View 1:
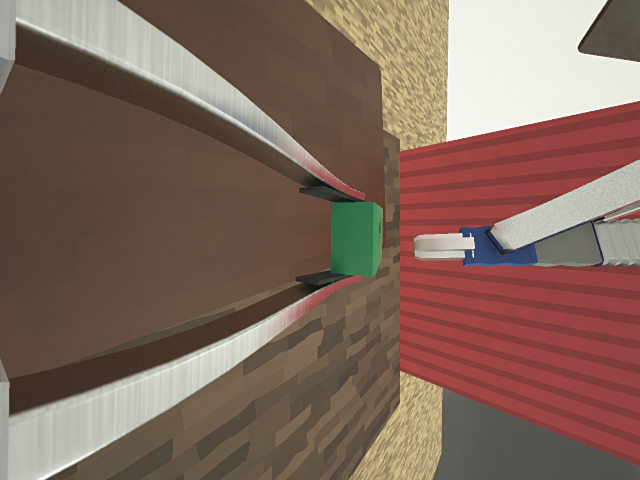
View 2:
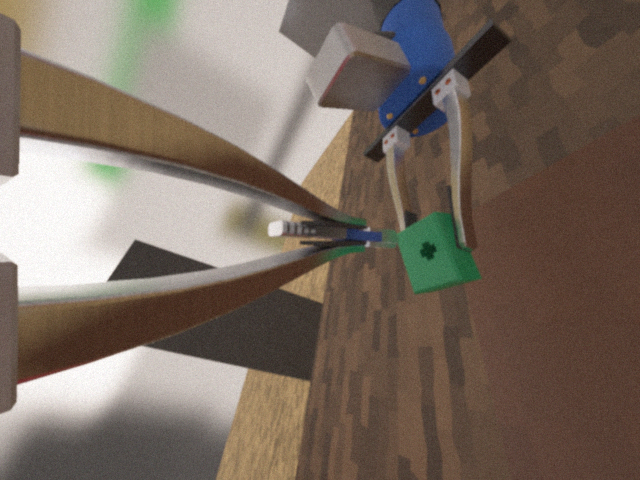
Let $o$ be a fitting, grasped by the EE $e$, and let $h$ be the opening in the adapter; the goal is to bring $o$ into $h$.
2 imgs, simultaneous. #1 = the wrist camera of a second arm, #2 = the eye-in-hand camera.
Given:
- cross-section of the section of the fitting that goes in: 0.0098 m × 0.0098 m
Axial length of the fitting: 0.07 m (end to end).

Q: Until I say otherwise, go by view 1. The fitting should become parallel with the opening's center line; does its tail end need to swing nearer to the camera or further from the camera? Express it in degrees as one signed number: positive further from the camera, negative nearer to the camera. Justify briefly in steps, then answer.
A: If it were straight, the fitting would be seen about 93° from end-on
It's seen about 92° from end-on
Its tail end leans 93 - 92 = 1° nearer to the camera, so its tip points further from the camera
=> 1

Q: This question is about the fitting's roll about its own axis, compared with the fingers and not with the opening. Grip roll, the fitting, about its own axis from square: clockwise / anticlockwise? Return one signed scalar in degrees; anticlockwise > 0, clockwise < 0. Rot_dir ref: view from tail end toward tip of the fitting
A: 4

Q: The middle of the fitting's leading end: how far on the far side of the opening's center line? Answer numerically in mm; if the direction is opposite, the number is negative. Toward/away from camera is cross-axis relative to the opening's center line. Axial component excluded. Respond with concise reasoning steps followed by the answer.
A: View 1: tip at [414, 248], opening at [380, 228]
View 2: tip at [393, 239], opening at [427, 250]
Let g be the gap along the axis, d the offset away from view 1's camera, and s the offset downward in view 1
s ≈ 8.3 mm
In view 1 it looks 14.0 mm out along the axis: 1.0 g + 0.07 d = 14.0
In view 2 it looks -6.2 mm across the axis (down is positive): 0.95 d + 0.3 s = -6.2
Solving: g = 14.6 mm, d = -9.1 mm
=> -9.1

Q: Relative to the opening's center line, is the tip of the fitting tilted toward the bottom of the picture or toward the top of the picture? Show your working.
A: Tip at [414, 248]
50 mm back along its center line: [567, 244]
If it were straight, that would be at [566, 252]
The difference has a component of 8.8 px toward the top of the picture
At about 2.85 px/mm, that's 8.8 / 2.85 = 3.1 mm
Its tail end leans asin(3.1 / 50) = 4° that way, so its tip points toward the bottom of the picture
=> down

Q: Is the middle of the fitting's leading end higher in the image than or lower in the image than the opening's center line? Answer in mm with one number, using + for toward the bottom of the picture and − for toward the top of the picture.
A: 8.3

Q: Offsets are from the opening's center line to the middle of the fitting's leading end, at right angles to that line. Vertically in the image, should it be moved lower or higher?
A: Higher

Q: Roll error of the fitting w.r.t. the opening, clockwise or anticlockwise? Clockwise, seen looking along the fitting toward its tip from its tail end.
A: clockwise
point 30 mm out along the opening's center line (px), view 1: [451, 229]
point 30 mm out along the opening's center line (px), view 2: [388, 250]
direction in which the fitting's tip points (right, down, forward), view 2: [0.84, 0.06, 0.54]
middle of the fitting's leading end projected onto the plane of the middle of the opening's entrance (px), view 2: [411, 240]
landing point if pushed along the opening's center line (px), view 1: [378, 246]

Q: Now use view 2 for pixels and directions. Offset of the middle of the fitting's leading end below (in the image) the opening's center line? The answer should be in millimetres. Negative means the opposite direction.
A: -5.8
